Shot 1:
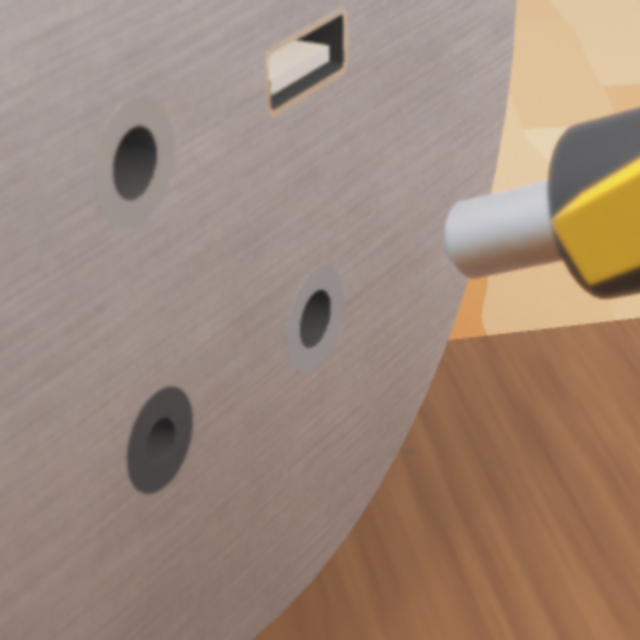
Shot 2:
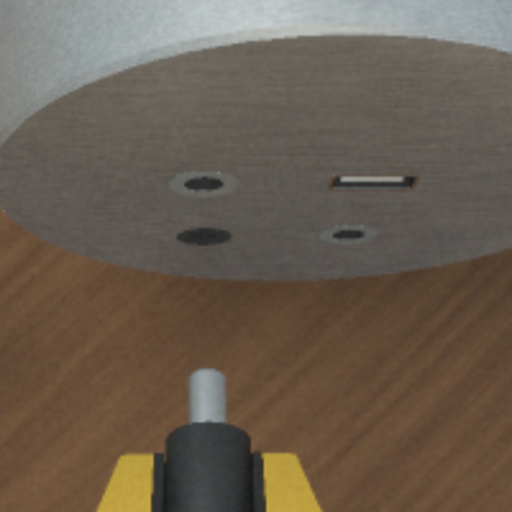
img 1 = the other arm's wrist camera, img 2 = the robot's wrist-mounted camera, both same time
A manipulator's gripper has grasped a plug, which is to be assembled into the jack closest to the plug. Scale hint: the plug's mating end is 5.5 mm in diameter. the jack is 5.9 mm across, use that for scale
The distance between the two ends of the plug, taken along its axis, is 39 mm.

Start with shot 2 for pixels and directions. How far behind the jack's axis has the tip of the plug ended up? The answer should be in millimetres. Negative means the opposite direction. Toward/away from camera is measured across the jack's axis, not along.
1
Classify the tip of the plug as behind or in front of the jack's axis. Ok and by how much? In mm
behind, 1 mm
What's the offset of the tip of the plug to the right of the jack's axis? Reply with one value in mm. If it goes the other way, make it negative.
0
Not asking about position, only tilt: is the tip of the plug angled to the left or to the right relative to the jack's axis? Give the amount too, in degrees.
right, 1°
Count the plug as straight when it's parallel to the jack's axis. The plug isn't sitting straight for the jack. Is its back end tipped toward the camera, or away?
Toward
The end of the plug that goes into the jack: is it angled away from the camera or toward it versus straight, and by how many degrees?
Away from the camera, 24°
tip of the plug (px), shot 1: [459, 242]
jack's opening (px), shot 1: [134, 163]
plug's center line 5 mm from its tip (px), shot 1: [519, 228]
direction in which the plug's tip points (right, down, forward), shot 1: [-0.72, 0.07, 0.69]
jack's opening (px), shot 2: [203, 184]
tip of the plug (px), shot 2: [207, 375]
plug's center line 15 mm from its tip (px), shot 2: [208, 469]
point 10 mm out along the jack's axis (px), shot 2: [205, 247]
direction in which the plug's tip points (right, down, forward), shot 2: [-0.01, -0.79, 0.61]
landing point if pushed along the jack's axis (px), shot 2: [204, 185]
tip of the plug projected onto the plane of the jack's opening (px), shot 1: [135, 170]
